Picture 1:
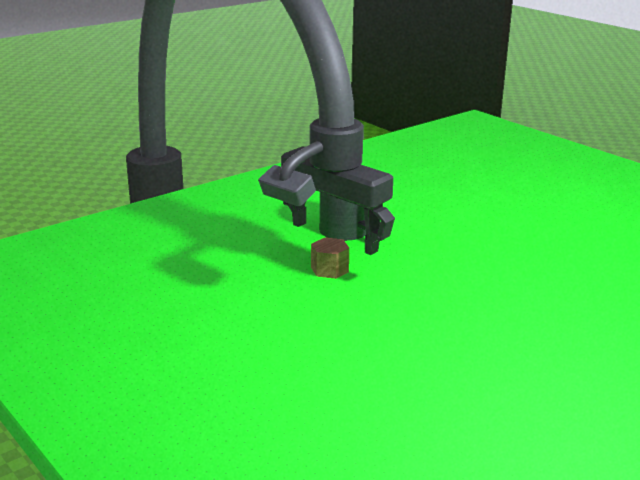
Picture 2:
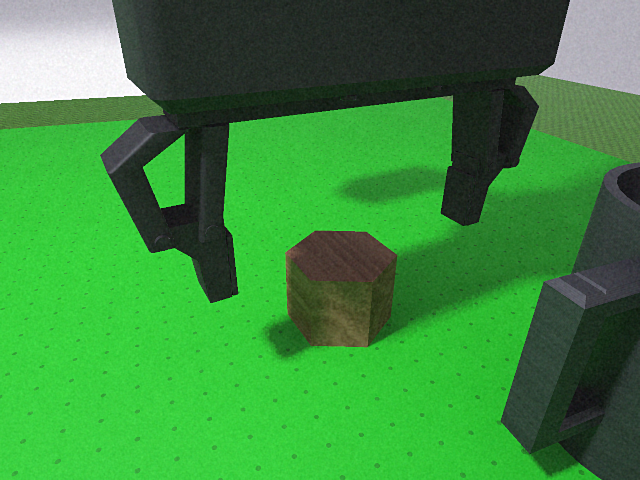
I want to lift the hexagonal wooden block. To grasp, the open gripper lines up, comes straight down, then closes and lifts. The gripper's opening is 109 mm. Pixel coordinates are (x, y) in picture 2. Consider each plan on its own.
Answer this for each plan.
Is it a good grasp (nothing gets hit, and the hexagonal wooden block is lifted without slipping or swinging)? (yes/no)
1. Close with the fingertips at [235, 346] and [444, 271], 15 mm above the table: yes
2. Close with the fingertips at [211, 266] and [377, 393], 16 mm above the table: no
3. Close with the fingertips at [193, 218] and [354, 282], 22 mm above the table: no
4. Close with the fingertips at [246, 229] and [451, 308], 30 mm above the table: yes
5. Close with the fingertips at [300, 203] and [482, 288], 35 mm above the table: no
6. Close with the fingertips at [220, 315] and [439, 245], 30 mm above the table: yes
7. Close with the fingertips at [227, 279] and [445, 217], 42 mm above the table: no
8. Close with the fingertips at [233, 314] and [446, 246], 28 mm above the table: yes
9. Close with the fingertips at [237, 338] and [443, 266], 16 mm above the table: yes
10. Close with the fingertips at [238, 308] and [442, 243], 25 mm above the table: yes
